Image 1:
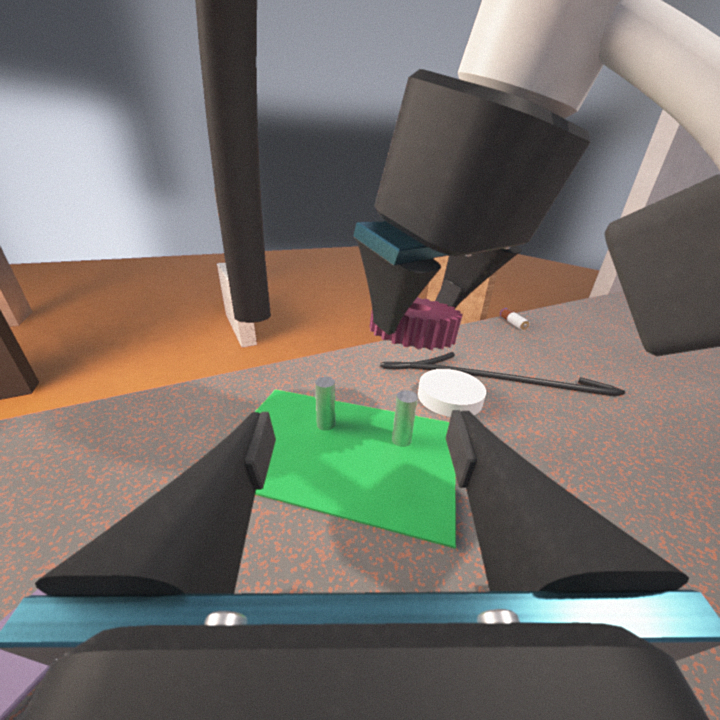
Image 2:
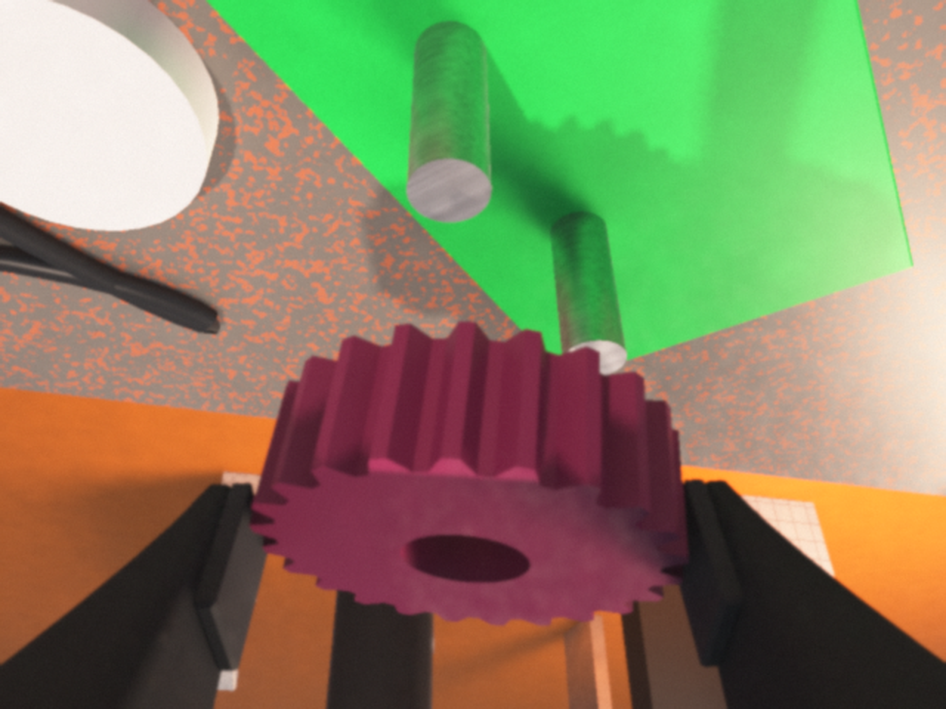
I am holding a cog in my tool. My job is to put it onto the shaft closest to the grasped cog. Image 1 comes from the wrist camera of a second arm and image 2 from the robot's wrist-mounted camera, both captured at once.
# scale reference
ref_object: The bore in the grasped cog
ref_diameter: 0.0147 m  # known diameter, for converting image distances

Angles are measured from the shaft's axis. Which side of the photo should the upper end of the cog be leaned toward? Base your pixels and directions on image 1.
The left.
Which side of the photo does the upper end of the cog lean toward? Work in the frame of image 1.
The right.
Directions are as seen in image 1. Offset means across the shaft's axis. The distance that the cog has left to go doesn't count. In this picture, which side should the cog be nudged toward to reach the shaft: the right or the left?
It should be nudged toward the right.
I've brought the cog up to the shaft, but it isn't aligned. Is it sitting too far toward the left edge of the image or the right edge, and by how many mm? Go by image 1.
The left edge, 1.8 mm
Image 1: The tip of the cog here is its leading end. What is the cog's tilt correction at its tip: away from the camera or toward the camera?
The tip needs 4° away from the camera.
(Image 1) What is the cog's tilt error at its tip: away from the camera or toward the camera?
The tip is off by 4° toward the camera.
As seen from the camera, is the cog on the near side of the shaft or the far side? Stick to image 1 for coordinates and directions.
near
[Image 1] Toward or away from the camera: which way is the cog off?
Toward the camera
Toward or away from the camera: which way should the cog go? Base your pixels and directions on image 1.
Away from the camera
